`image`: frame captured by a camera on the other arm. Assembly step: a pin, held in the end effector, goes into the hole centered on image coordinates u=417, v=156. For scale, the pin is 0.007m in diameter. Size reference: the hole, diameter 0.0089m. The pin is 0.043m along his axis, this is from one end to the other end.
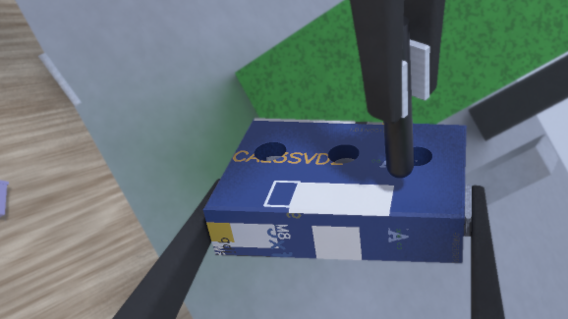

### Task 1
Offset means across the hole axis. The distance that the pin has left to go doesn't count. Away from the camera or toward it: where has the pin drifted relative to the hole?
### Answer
Toward it

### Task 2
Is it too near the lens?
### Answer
Yes

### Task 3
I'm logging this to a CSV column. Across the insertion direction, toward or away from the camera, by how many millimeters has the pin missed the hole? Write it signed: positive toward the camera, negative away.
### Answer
16

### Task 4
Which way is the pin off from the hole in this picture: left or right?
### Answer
left

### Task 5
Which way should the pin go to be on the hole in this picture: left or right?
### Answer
right

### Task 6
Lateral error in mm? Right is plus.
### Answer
-5 mm
